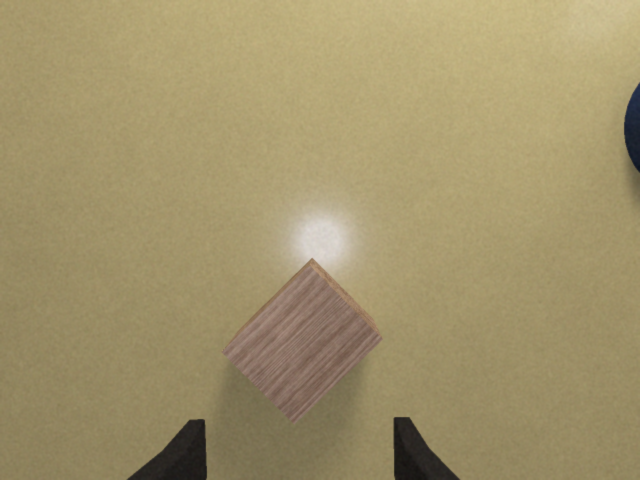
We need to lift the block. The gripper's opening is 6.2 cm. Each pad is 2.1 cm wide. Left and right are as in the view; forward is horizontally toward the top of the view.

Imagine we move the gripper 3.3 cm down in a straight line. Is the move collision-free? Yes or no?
Yes
